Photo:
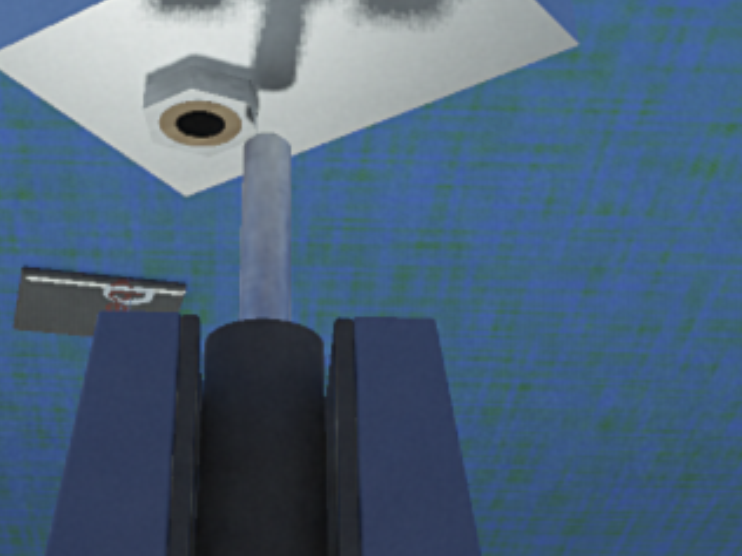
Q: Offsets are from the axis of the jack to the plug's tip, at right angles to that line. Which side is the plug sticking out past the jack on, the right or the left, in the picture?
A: right
